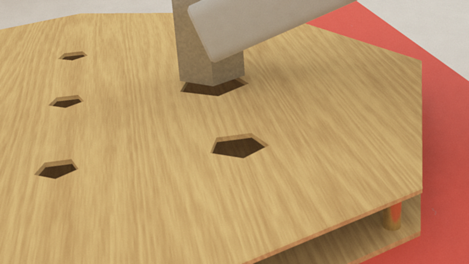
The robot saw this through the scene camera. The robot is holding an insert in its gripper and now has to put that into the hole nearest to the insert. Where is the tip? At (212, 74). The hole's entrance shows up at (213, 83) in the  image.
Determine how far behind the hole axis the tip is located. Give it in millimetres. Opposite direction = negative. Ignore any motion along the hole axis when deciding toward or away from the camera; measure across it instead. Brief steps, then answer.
Tip at (212, 74), hole at (213, 83)
Gap along the axis ≈ 2.3 mm
Pushed straight in, it lands at (212, 80)
Its miss has a component of 3.7 px away from the viewer
Scale that way ≈ 0.87 px/mm
Offset = 3.7 / 0.87 = 4.3 mm
=> +4.3
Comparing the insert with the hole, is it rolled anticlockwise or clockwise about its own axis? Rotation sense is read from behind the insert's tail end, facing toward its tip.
Clockwise
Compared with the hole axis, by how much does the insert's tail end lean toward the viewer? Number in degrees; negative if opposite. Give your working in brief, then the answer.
Tip at (212, 74)
10 mm back along its center line: (209, 50)
If it were straight, that would be at (209, 50)
The difference has a component of 0.0 px toward the viewer
At about 0.77 px/mm, that's 0.0 / 0.77 = 0.0 mm
Its tail end leans asin(0.0 / 10) = 0° that way
=> 0
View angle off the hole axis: 70 degrees
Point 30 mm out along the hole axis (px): (206, 7)
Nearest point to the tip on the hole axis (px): (212, 78)
